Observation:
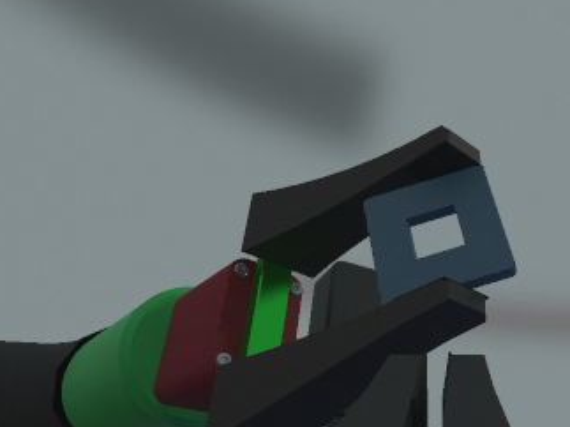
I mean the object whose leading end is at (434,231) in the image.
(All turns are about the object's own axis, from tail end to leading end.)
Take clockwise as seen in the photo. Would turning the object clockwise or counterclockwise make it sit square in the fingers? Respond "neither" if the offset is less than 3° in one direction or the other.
Clockwise
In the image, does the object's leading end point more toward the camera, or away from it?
Toward
